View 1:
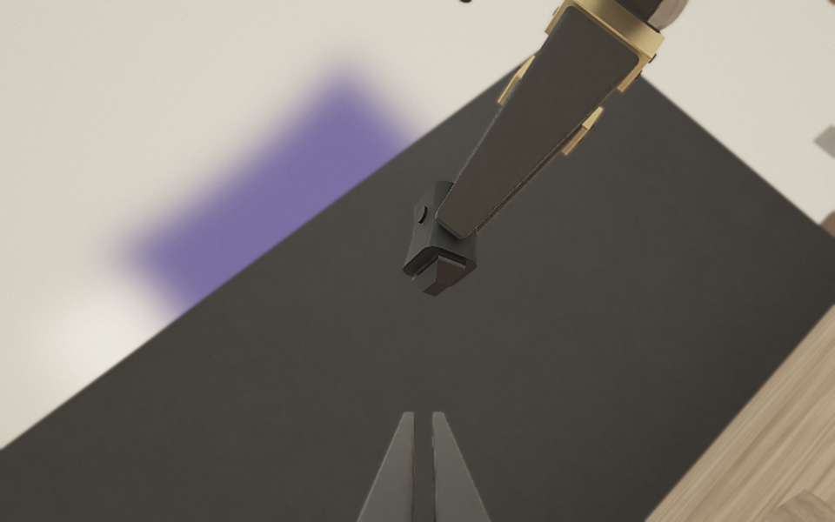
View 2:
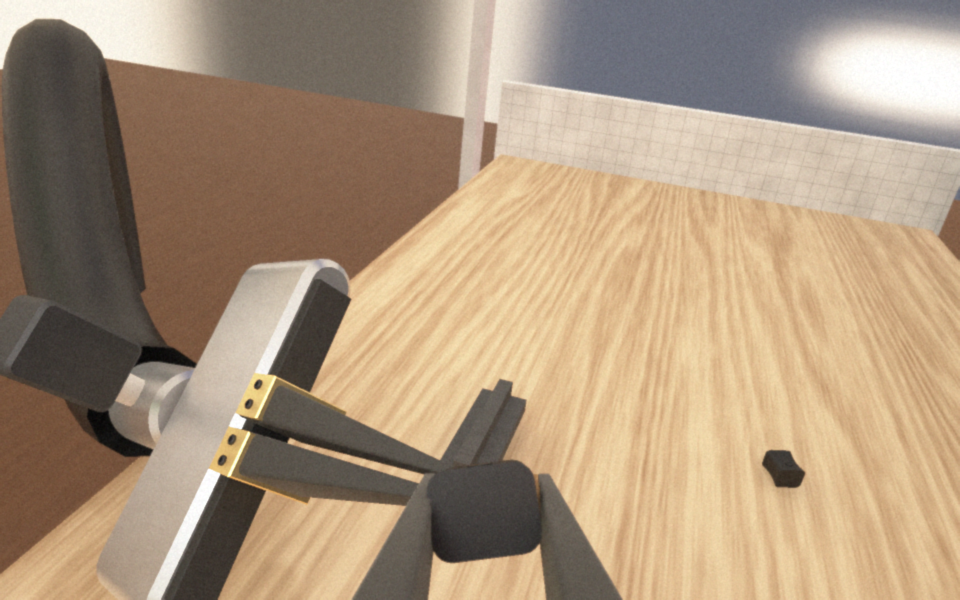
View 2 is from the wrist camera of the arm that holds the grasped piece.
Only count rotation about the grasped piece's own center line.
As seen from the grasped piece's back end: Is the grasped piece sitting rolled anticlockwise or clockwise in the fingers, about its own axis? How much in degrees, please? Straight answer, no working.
7° anticlockwise

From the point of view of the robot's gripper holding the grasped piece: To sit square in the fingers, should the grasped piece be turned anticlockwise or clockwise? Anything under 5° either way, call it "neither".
clockwise

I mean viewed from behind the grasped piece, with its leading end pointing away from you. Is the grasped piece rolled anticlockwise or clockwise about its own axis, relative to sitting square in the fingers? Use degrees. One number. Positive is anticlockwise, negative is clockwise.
7

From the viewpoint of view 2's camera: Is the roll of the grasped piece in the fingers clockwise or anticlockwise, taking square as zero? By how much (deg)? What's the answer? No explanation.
7° anticlockwise
